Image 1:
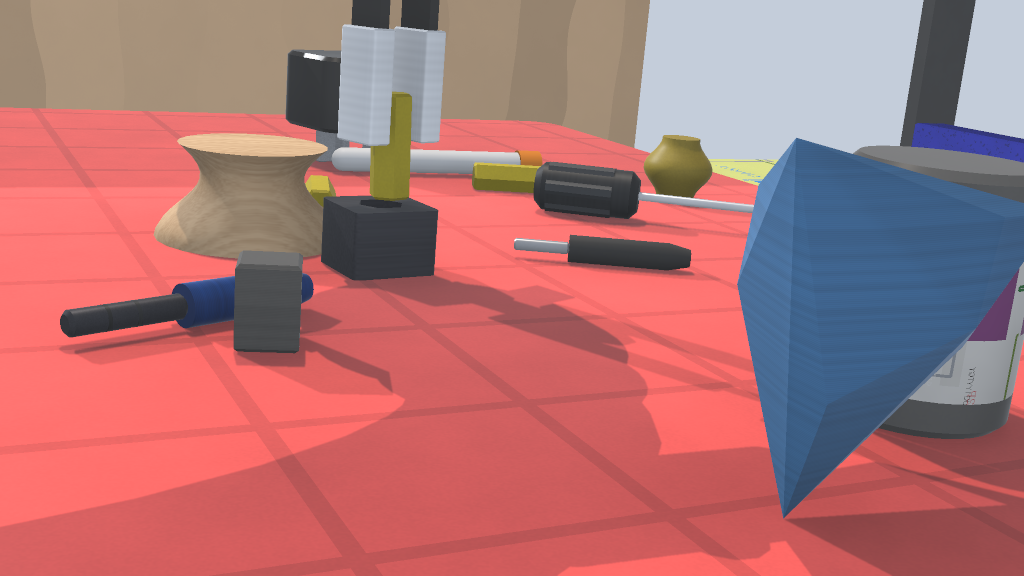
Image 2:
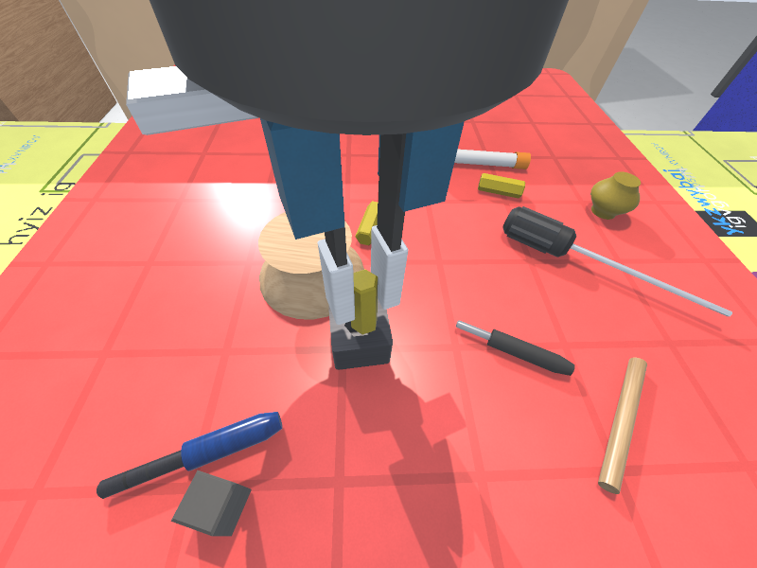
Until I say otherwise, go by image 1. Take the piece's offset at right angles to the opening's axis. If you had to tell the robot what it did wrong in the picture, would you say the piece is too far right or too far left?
I'd say it's too far right.
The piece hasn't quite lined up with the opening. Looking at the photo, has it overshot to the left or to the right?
It has overshot to the right.
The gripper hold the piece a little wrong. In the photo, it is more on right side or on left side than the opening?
Right side
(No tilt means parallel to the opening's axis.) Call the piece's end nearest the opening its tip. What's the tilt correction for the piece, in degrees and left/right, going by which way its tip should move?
2° left
